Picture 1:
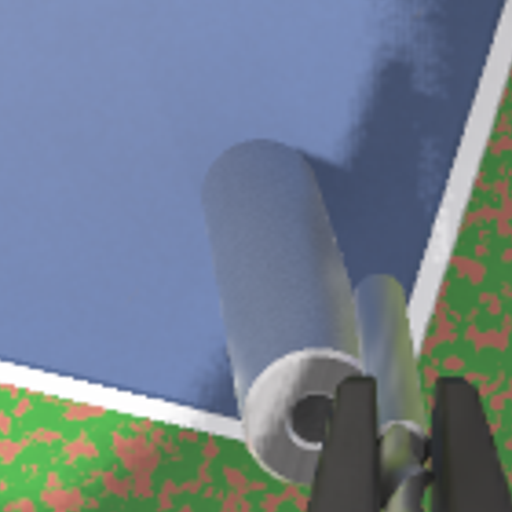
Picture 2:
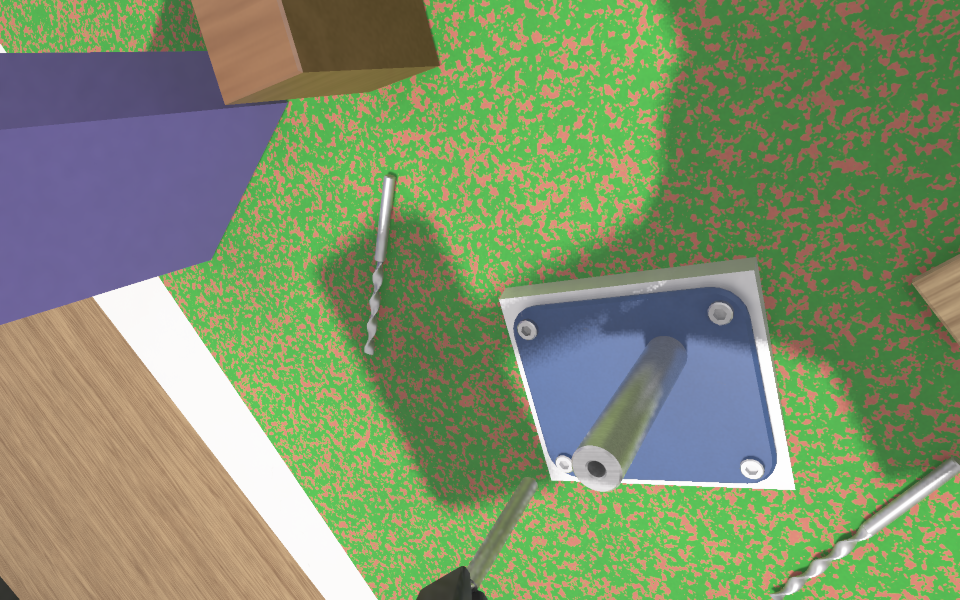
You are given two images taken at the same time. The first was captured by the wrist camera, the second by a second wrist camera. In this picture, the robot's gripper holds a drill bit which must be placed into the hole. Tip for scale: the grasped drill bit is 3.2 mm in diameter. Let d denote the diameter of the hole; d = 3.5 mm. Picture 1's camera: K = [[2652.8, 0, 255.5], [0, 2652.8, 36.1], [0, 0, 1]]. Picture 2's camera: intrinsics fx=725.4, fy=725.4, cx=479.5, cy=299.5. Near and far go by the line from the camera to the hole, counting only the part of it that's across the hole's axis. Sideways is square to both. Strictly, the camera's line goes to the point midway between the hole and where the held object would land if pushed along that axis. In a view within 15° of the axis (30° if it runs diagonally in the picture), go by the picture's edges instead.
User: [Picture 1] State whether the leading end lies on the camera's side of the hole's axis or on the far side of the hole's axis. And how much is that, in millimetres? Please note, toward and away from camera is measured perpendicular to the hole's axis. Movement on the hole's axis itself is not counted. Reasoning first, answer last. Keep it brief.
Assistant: Picture 1: leading end at (379, 296), hole at (316, 420)
Picture 2: leading end at (530, 483), hole at (595, 470)
Let g be the gap along the axis, d the offset away from picture 1's camera, and s the offset to the right in picture 1
s ≈ 6.1 mm
In picture 1 it looks -6.5 mm out along the axis: 0.39 g + 0.92 d - 0.04 s = -6.5
In picture 2 it looks 8.4 mm out along the axis: 0.65 g - 0.72 d - 0.24 s = 8.4
Solving: g = 5.2 mm, d = -9.0 mm
Final answer: 9.0 mm to the camera's side
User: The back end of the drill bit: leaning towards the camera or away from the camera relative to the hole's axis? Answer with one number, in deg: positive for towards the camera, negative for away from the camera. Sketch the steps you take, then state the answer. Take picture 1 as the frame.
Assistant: If it were straight, the drill bit would be seen about 21° from end-on
It's seen about 19° from end-on
Its back end leans 21 - 19 = 2° towards the camera, so its leading end points away from the camera
Final answer: 2
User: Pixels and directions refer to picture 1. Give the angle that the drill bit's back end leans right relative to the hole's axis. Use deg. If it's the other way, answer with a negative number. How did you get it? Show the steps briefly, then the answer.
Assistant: Leading end at (379, 296)
30 mm back along its center line: (405, 484)
If it were straight, that would be at (448, 493)
The difference has a component of 38.8 px left
At about 19.27 px/mm, that's 38.8 / 19.27 = 2.0 mm
Its back end leans asin(2.0 / 30) = 4° that way, so its leading end points right
Final answer: -4
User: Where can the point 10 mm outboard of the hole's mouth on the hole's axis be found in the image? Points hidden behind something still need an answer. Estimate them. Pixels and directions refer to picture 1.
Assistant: (332, 483)
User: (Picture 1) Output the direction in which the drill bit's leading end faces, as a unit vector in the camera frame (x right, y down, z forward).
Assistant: [0.00, -0.23, 0.97]
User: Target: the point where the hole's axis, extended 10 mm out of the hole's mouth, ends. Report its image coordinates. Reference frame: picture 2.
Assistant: (575, 502)
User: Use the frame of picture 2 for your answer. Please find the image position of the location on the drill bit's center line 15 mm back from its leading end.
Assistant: (495, 539)
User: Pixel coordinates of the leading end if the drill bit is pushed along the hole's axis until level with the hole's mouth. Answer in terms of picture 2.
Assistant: (541, 467)
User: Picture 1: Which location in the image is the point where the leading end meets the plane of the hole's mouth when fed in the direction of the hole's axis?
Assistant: (369, 269)
